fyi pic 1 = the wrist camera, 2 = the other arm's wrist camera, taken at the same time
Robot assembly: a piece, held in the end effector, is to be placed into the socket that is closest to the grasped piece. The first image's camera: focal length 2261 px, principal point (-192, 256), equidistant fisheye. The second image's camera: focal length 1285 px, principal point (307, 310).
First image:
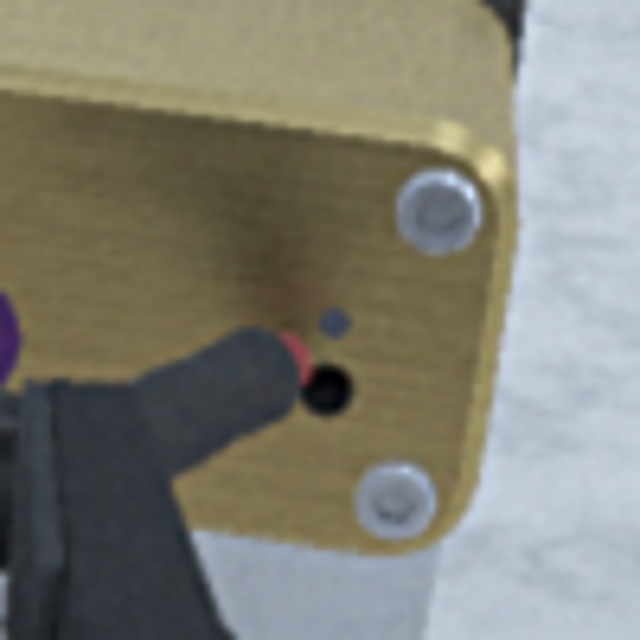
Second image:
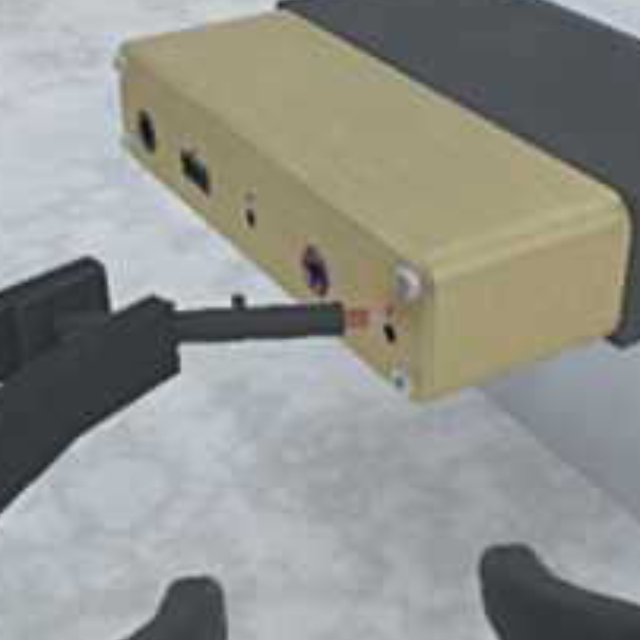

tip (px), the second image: (367, 318)
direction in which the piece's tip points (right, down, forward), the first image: [0.61, -0.18, 0.77]
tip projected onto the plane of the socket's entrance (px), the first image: (291, 343)

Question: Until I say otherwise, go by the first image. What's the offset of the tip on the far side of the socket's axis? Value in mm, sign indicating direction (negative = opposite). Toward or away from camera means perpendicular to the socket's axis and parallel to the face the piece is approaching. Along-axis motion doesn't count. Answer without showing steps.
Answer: -3

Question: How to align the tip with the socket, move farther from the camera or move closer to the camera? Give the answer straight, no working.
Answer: farther

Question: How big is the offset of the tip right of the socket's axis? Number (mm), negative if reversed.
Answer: -3
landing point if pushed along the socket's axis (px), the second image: (382, 313)
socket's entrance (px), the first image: (326, 390)
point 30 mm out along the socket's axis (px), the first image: (283, 592)
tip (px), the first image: (287, 360)
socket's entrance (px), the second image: (390, 333)

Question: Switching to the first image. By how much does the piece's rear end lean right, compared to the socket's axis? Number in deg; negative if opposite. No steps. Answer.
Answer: -21.6

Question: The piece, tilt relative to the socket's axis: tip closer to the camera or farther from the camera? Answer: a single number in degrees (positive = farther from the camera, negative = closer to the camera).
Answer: +1.5
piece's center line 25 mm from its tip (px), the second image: (225, 324)
